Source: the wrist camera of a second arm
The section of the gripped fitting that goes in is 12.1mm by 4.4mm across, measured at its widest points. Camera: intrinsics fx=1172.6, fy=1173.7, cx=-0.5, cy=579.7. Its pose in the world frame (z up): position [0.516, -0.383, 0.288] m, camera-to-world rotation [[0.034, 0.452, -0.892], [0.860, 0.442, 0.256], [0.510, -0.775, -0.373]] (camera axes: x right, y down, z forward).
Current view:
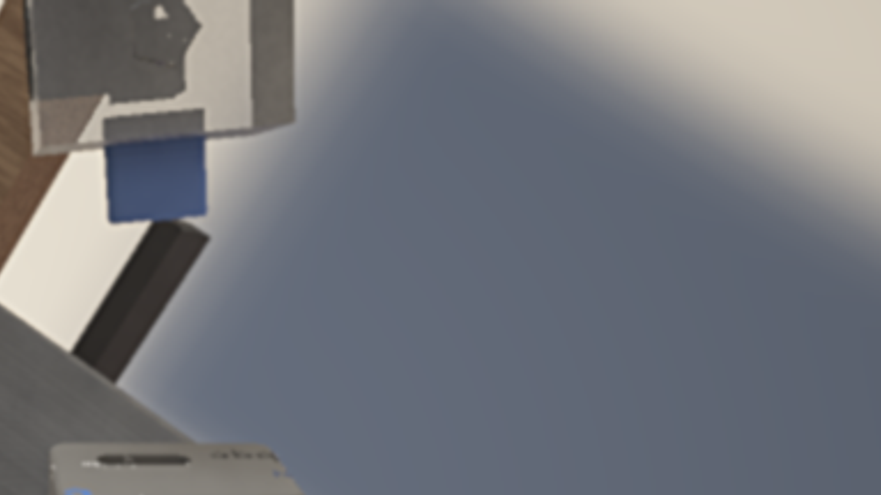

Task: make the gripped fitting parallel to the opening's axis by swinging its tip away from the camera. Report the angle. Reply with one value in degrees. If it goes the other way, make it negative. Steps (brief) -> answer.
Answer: If it were straight, the gripped fitting would be seen about 83° from end-on
It's seen about 89° from end-on
Its back end leans 89 - 83 = 6° away from the camera, so its tip points toward the camera
So: +6
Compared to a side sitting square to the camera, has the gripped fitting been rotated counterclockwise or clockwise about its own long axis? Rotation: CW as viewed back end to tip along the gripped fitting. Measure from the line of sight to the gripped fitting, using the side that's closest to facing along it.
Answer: Counterclockwise
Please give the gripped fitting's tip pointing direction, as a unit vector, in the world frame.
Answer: [0.17, 0.57, -0.80]
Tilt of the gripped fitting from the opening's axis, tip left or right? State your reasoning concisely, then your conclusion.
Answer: Tip at (157, 220)
20 mm back along its center line: (149, 40)
If it were straight, that would be at (167, 38)
The difference has a component of 17.9 px left
At about 8.75 px/mm, that's 17.9 / 8.75 = 2.0 mm
Its back end leans asin(2.0 / 20) = 6° that way, so its tip points right
So: Right
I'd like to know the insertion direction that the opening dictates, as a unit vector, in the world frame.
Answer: [0.06, 0.50, -0.86]
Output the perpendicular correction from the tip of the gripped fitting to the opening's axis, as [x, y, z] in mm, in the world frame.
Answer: [0.0, -0.1, -0.1]
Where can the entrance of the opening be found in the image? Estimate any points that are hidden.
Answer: (143, 459)
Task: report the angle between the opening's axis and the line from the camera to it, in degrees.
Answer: 72 degrees
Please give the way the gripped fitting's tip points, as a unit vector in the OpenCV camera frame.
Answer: [0.09, 0.95, 0.30]
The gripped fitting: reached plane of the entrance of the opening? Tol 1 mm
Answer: No
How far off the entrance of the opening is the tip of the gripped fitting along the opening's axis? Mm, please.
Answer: 30.3 mm
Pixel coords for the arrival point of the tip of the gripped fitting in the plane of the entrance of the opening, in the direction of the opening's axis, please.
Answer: (144, 459)
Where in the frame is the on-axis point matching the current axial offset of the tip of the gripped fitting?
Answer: (156, 220)
